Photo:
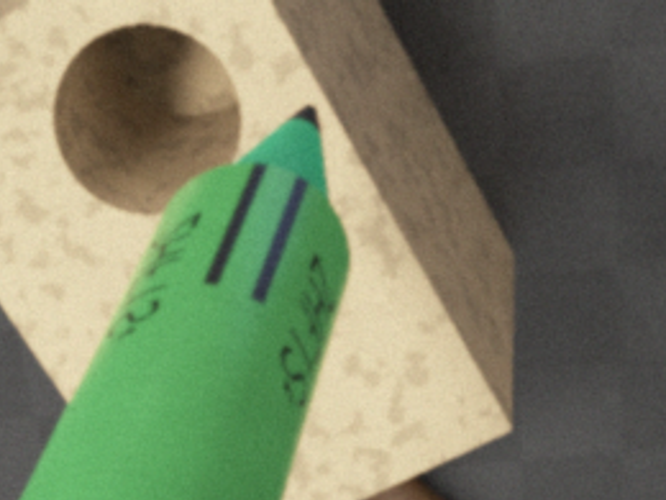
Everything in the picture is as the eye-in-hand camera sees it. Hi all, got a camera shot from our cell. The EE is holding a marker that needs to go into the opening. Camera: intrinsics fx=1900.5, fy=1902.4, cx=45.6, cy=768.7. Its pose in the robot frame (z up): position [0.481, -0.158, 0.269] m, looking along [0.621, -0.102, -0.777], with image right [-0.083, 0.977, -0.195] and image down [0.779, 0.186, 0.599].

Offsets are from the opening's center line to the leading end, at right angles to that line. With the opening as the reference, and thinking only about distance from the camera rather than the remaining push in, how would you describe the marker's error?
Closer to the camera than the target

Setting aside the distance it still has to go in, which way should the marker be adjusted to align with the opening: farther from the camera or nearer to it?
Farther

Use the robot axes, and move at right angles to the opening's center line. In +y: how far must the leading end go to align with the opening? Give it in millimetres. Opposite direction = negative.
-18.4

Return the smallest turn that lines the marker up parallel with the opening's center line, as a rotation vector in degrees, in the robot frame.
[-3, -3, 0]

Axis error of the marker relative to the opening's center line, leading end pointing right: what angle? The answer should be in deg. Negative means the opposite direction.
2

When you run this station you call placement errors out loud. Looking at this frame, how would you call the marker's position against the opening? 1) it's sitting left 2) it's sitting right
2

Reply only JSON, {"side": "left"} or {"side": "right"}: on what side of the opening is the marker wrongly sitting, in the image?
{"side": "right"}

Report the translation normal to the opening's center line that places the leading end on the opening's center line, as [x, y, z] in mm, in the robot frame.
[8.4, -18.4, 0.0]

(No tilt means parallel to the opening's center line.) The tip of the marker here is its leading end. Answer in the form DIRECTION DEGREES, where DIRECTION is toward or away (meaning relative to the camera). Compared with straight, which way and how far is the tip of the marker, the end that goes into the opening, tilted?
toward 3

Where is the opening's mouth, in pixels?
[146, 122]

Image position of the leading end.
[309, 112]

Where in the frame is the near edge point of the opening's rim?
[177, 29]

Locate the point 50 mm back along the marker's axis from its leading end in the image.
[223, 329]

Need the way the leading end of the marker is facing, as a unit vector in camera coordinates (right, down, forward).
[0.25, -0.62, 0.74]

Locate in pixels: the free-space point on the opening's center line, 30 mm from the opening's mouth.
[100, 221]

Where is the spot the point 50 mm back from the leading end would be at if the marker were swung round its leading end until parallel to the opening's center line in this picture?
[257, 309]

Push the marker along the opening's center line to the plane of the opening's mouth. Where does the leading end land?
[320, 72]
